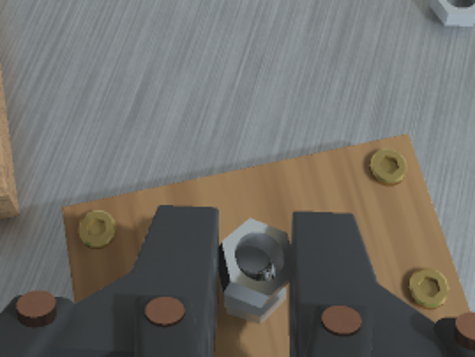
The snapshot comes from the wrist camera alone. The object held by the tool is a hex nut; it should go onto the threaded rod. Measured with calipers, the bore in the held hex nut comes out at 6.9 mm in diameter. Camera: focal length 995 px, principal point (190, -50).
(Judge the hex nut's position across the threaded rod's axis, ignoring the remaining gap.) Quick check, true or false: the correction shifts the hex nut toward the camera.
False
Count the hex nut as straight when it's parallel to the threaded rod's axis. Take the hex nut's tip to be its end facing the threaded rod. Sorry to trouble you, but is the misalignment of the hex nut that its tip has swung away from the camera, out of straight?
No
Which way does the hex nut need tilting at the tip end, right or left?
Right
